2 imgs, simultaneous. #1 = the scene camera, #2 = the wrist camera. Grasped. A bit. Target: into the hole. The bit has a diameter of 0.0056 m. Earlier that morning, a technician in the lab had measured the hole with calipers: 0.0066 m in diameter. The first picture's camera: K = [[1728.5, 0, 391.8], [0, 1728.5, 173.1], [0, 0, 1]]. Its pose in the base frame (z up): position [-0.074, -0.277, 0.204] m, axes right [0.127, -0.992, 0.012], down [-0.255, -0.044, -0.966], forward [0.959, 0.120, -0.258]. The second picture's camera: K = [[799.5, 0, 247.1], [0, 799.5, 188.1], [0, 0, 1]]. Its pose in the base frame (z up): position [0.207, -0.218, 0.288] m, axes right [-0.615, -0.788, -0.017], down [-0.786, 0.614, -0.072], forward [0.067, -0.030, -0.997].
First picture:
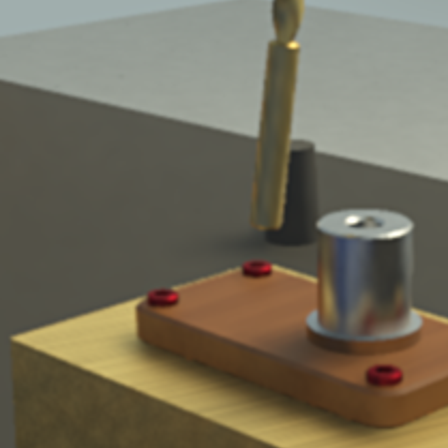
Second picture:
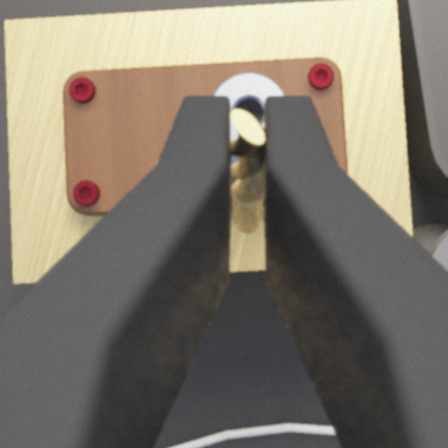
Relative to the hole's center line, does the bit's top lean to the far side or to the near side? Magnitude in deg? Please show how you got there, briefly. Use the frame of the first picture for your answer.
If it were straight, the bit would be seen about 73° from end-on
It's seen about 77° from end-on
Its top leans 77 - 73 = 4° to the far side, so its bottom points to the near side
=> far side, 4 degrees
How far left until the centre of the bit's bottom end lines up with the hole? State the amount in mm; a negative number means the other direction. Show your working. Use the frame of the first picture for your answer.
Bottom at (264, 226), hole at (365, 222)
Gap along the axis ≈ 4.1 mm
Pushed straight in, it lands at (265, 248)
Its miss has a component of 100.0 px left
Scale that way ≈ 5.49 px/mm
Offset = 100.0 / 5.49 = 18.2 mm
=> -18.2
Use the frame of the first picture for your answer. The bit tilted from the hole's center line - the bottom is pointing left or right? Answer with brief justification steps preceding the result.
Bottom at (264, 226)
30 mm back along its center line: (282, 59)
If it were straight, that would be at (263, 60)
The difference has a component of 18.7 px right
At about 5.79 px/mm, that's 18.7 / 5.79 = 3.2 mm
Its top leans asin(3.2 / 30) = 6° that way, so its bottom points left
=> left
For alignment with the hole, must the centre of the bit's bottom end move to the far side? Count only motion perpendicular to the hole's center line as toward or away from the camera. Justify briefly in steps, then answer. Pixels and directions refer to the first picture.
Bottom at (264, 226), hole at (365, 222)
Gap along the axis ≈ 4.1 mm
Pushed straight in, it lands at (265, 248)
Its miss has a component of 26.1 px to the near side
Scale that way ≈ 1.61 px/mm
Offset = 26.1 / 1.61 = 16.2 mm
=> yes
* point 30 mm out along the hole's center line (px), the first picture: (366, 64)
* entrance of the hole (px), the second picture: (249, 112)
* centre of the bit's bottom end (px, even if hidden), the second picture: (247, 221)
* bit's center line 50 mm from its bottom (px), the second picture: (247, 169)
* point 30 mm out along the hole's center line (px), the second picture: (246, 85)
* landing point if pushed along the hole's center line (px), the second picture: (247, 221)
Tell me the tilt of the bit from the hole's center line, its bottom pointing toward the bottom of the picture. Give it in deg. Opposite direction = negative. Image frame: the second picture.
7
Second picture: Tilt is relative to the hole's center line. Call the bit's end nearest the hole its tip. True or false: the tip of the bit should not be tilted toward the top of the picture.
False
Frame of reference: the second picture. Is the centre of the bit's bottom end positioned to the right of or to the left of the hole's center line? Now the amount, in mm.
left, 0.2 mm
